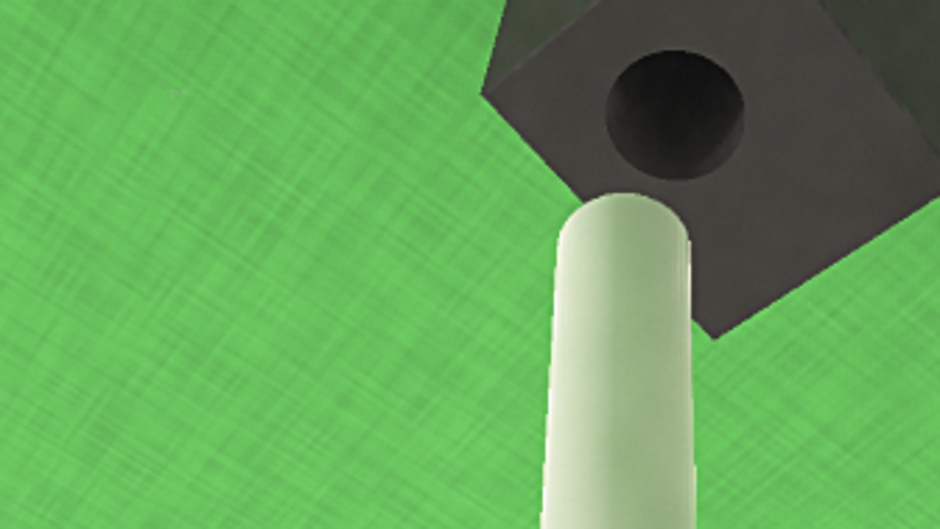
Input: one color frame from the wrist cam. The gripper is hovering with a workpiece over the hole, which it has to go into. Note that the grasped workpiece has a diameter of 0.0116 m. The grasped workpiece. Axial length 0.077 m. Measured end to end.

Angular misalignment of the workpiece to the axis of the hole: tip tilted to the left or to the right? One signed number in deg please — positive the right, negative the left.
-5

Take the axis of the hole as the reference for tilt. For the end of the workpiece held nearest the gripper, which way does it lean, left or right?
right

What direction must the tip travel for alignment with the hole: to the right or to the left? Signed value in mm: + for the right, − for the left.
2.8

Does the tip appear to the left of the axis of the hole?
yes

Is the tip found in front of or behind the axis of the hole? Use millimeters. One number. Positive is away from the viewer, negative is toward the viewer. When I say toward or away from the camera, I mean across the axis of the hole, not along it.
5.2

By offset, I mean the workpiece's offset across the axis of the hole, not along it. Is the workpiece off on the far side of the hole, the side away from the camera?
Yes

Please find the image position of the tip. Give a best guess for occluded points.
(623, 245)

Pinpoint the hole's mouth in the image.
(675, 117)

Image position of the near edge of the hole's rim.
(686, 51)

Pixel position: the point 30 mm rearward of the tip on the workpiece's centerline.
(619, 477)

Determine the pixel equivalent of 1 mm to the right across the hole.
11.1

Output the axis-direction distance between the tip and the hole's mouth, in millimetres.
12.9 mm

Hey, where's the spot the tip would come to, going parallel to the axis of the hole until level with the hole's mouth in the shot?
(637, 163)
